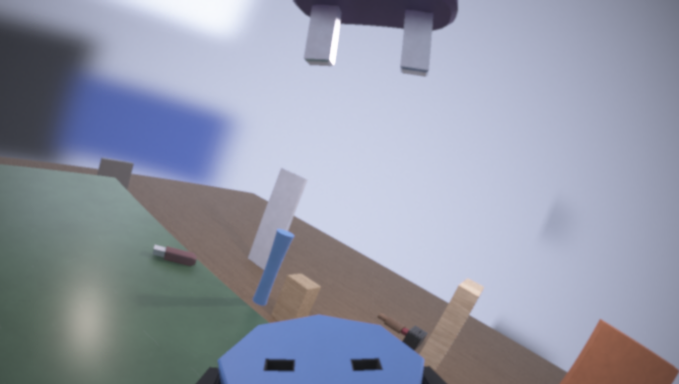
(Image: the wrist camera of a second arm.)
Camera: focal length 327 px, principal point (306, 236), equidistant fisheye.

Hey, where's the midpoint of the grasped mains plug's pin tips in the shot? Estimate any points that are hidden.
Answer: (365, 67)
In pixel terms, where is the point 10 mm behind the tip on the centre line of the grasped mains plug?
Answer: (370, 29)
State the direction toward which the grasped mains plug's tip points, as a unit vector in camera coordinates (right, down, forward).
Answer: [-0.14, 0.97, 0.21]
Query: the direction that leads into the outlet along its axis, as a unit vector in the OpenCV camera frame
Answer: [-0.01, 0.97, 0.24]
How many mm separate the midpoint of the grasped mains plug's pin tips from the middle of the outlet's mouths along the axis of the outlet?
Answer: 71.4 mm
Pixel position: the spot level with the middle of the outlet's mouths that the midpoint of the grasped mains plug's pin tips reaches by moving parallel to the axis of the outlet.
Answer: (353, 353)
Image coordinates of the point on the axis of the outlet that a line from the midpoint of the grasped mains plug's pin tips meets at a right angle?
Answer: (330, 58)
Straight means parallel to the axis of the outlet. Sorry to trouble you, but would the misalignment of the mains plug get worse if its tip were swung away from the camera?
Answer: No
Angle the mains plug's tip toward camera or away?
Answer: away
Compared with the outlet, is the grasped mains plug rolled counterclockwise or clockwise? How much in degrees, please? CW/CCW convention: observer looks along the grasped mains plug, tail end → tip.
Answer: 17 degrees clockwise
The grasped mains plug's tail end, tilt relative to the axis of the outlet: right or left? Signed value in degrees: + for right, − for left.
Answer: +7
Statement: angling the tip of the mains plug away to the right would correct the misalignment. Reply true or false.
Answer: true
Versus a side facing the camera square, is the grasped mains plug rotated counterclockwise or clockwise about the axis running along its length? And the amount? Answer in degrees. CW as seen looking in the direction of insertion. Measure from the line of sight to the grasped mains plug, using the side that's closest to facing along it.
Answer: 9 degrees clockwise
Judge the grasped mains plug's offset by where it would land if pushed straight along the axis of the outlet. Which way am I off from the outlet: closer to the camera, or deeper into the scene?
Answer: Deeper into the scene.
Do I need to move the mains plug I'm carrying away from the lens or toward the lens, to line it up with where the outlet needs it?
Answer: I need to move it toward the lens.
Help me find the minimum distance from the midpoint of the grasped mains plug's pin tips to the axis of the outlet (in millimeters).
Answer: 9.7
